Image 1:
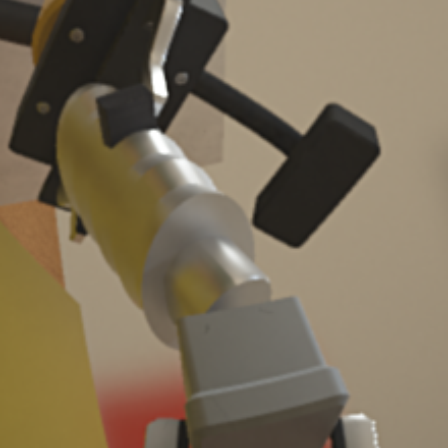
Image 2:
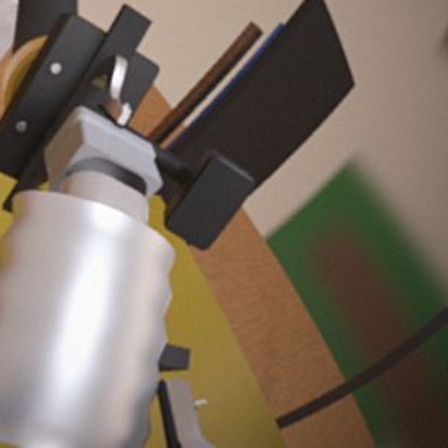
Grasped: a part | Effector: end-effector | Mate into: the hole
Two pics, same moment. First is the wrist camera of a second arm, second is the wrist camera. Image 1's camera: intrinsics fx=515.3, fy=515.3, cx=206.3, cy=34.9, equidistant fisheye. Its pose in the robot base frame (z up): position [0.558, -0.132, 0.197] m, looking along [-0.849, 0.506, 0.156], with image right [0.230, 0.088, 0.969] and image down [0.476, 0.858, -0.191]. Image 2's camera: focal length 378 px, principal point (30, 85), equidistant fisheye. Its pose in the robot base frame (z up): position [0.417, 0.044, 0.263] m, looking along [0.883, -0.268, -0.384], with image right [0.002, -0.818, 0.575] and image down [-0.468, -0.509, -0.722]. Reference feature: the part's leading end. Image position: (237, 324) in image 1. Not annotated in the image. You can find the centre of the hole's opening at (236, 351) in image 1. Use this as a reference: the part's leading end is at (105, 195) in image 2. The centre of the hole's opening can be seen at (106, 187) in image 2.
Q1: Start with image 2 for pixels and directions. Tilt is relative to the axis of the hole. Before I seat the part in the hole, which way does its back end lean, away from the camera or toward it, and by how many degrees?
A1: Away from the camera, by 13 degrees.
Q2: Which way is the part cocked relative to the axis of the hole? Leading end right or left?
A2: right
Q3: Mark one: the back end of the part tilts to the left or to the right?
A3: left
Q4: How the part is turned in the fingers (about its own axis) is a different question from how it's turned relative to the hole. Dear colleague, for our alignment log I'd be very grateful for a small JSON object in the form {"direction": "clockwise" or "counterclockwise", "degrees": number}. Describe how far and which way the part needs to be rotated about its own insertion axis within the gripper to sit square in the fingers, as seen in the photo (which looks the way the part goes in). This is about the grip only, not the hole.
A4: {"direction": "counterclockwise", "degrees": 29}
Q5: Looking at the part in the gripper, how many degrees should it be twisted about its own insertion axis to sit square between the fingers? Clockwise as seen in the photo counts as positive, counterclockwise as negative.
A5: -29°
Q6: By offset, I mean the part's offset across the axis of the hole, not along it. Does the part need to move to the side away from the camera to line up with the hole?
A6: Yes
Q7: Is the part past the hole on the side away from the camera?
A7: No
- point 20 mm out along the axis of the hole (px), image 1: (216, 279)
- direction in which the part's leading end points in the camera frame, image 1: [0.53, 0.32, -0.78]
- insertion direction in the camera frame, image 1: [0.20, 0.43, -0.88]
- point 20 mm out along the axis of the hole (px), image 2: (114, 228)
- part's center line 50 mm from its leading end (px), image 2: (74, 348)
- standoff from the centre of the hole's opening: 8.9 mm
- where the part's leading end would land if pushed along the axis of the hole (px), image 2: (102, 178)
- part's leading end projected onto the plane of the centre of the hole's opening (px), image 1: (247, 356)
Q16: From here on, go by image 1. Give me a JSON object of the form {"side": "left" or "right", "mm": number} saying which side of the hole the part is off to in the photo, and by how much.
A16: {"side": "right", "mm": 1.7}
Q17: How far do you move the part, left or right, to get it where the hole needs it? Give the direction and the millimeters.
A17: 1.7 mm left
